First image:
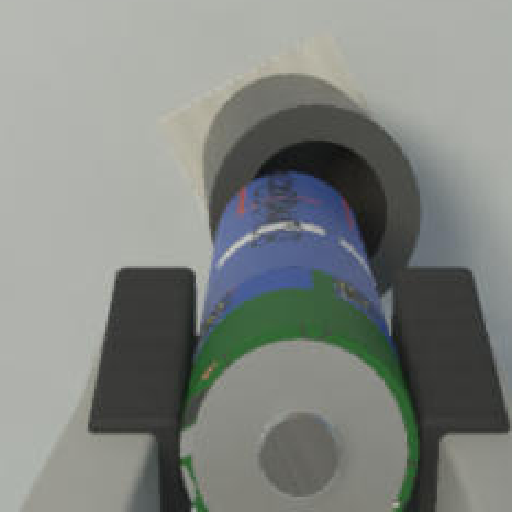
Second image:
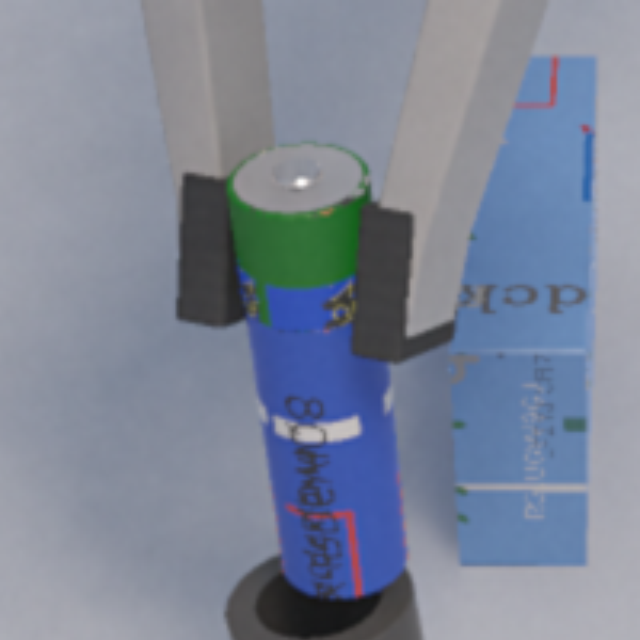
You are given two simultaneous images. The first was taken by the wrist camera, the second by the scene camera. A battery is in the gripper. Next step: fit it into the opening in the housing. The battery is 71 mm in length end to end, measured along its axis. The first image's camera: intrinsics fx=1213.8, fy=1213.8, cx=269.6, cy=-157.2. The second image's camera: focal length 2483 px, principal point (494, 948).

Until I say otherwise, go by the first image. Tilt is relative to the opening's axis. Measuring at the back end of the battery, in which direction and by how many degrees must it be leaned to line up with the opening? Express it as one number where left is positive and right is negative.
-4°
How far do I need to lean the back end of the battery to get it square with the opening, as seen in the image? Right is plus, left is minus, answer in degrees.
4°
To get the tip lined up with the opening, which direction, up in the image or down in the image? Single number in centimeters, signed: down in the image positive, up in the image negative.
-0.29
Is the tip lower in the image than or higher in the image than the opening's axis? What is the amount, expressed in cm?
lower, 0.29 cm
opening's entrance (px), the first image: (315, 213)
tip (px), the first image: (287, 245)
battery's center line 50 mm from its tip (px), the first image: (294, 368)
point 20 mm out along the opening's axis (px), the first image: (332, 247)
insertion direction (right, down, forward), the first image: [-0.08, 0.08, 0.99]
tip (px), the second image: (345, 559)
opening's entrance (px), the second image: (318, 598)
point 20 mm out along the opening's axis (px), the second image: (297, 500)
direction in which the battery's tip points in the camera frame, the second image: [0.05, 0.68, 0.73]
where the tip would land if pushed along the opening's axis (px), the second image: (351, 592)
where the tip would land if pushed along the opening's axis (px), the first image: (283, 233)
